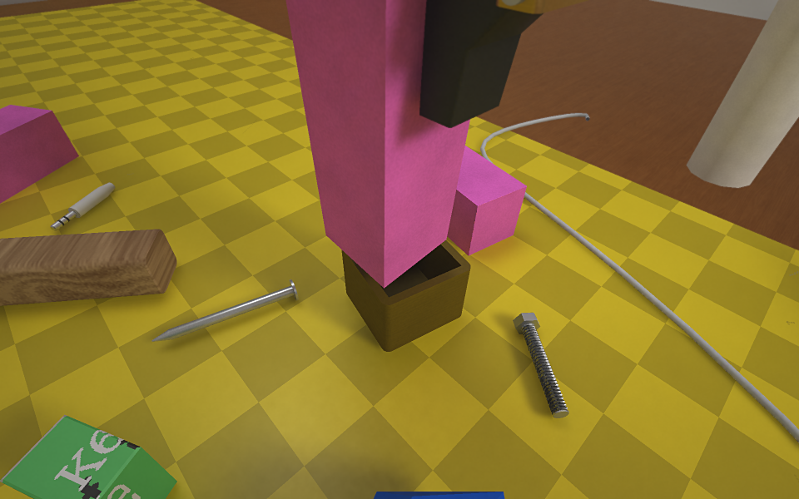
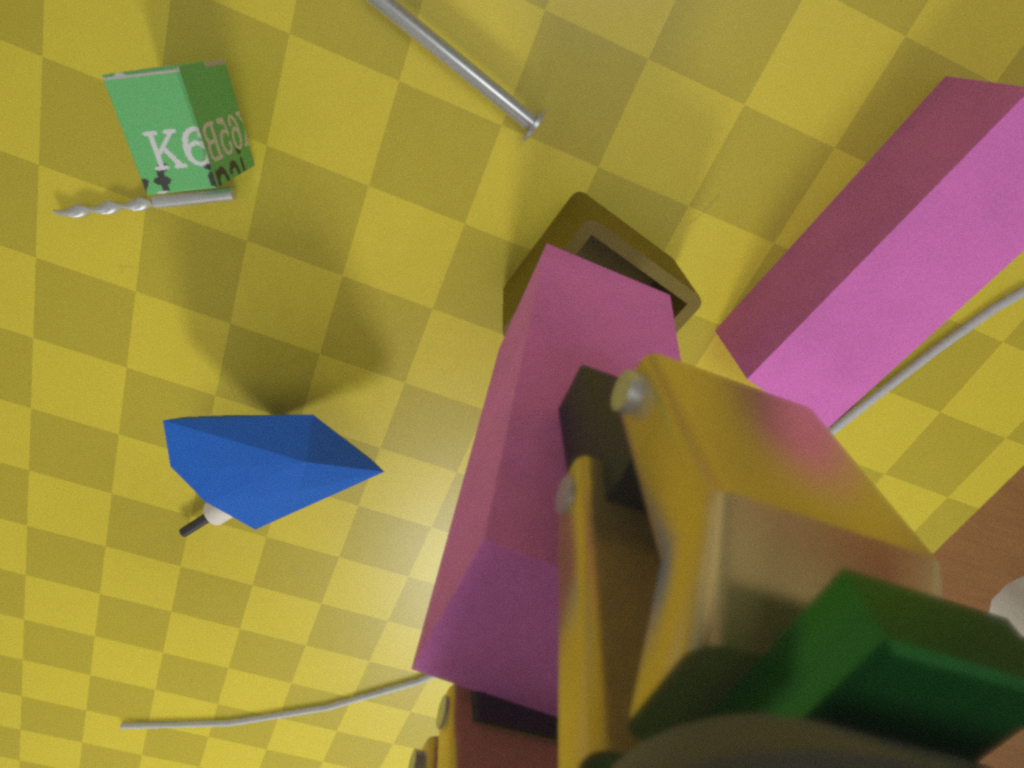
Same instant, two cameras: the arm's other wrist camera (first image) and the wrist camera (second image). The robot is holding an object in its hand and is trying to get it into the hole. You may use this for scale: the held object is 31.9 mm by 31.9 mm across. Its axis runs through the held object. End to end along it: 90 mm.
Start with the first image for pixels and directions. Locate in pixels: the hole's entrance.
(404, 254)
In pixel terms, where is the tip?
(386, 237)
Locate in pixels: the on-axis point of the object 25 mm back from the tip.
(387, 188)
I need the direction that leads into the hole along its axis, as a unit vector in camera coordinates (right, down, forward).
[-0.02, 0.74, 0.68]
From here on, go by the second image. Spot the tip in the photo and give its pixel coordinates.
(580, 323)
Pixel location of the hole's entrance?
(600, 317)
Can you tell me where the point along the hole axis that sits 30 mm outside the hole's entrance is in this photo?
(617, 371)
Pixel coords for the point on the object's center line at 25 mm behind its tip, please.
(575, 379)
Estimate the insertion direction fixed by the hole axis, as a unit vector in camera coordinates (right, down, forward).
[0.00, -0.50, 0.86]
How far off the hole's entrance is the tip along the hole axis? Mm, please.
13.2 mm
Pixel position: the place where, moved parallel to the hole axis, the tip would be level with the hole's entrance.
(575, 302)
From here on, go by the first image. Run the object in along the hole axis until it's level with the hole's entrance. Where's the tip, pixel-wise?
(386, 262)
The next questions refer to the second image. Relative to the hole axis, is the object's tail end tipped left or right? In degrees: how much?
9 deg left
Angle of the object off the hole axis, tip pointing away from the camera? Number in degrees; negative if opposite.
-2
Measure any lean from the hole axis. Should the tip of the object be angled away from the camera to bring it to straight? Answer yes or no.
yes
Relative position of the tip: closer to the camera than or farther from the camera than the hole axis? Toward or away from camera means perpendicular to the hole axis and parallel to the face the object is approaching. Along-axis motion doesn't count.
Closer
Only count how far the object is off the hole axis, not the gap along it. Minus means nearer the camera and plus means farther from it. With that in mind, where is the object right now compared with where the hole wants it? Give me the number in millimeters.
-6.5 mm
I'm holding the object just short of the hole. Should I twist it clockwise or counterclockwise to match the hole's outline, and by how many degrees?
Clockwise, 14 degrees.
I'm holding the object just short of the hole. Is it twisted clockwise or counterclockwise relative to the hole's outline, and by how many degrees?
Counterclockwise, 14 degrees.
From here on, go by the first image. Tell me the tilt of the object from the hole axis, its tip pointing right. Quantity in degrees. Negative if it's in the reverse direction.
-1
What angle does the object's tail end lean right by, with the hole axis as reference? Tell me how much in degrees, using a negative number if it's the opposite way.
1
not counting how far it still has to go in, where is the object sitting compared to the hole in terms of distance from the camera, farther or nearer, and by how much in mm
nearer, 4.7 mm
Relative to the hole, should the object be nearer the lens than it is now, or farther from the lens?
Farther
